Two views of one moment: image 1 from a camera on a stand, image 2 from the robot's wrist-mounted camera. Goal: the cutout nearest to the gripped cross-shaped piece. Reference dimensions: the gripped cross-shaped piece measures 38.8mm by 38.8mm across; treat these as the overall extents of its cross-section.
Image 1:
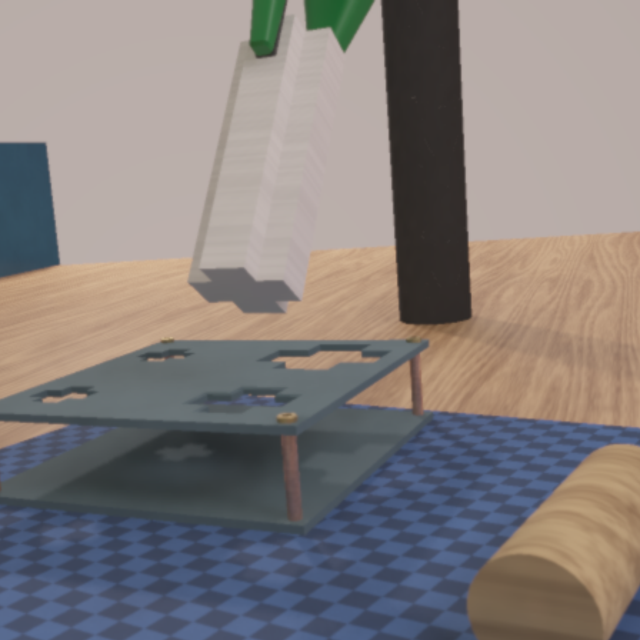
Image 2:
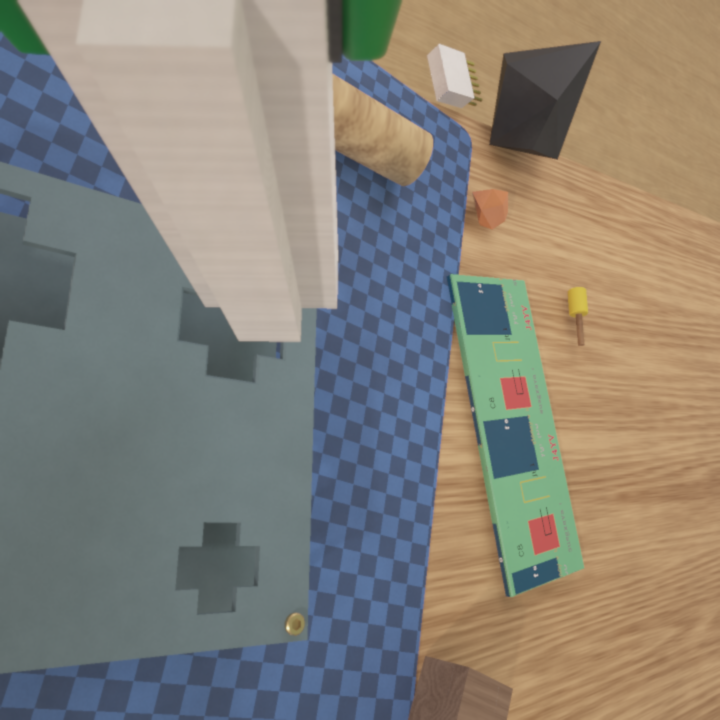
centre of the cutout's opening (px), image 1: (241, 399)
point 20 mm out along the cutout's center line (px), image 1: (237, 346)
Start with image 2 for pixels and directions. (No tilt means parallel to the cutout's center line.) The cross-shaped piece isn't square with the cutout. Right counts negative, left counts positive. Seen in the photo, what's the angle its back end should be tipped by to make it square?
-33°
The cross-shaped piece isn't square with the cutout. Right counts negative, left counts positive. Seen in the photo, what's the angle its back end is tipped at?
33°
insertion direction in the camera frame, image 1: [0.09, 0.98, 0.16]
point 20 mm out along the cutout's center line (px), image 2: (260, 308)
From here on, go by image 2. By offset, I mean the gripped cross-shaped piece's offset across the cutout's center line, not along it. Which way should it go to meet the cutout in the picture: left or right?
Right
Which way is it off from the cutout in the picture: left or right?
Left
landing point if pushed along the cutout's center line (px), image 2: (222, 316)
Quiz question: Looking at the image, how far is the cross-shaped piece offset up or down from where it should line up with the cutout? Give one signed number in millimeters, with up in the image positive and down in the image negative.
+2 mm
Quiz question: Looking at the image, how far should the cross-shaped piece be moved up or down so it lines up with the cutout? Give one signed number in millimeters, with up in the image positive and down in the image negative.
-2 mm
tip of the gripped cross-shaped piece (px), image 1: (244, 291)
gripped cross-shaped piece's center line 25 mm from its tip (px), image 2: (261, 239)
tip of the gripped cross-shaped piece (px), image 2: (272, 279)
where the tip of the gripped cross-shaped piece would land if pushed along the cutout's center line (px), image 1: (252, 396)
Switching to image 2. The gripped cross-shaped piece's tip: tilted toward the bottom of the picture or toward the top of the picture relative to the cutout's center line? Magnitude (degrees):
1° down
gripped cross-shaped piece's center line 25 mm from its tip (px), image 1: (256, 231)
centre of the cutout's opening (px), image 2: (235, 325)
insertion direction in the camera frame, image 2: [-0.57, 0.23, 0.79]
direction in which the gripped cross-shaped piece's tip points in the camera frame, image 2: [-0.02, 0.29, 0.96]
